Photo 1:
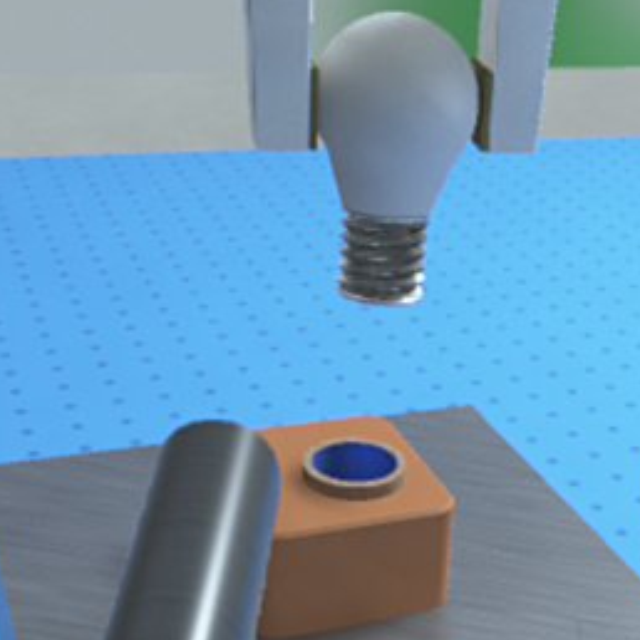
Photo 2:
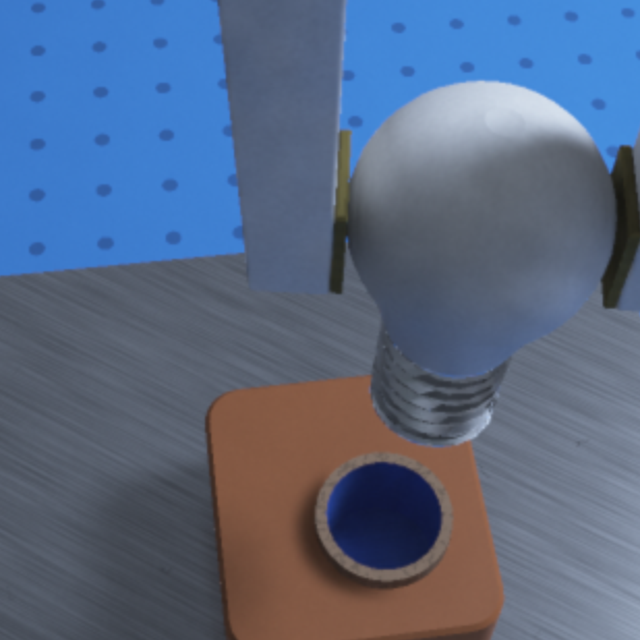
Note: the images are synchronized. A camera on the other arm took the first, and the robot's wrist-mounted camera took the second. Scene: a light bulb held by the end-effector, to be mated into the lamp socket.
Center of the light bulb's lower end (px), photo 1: [378, 295]
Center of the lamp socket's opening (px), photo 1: [354, 461]
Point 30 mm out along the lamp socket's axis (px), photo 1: [359, 323]
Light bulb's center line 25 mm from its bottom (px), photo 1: [390, 162]
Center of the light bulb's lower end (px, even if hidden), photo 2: [430, 395]
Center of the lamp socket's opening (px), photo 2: [384, 514]
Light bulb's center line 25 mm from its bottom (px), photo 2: [463, 277]
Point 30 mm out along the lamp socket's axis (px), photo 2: [398, 421]
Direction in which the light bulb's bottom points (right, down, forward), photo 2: [-0.10, 0.64, 0.76]
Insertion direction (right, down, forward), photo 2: [-0.04, 0.58, 0.82]
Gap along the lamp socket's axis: 35.1 mm
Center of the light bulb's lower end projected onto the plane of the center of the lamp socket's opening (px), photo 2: [409, 507]
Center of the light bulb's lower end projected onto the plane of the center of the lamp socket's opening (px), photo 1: [372, 457]

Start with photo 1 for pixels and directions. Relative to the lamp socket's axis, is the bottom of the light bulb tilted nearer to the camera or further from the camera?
Nearer

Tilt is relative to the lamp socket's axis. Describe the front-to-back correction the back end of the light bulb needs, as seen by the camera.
Leaning toward the camera

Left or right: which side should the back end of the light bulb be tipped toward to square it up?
Left

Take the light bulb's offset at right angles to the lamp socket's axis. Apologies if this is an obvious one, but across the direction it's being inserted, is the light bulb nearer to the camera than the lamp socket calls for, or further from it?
further

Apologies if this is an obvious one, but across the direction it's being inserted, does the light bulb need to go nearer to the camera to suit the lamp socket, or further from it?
nearer
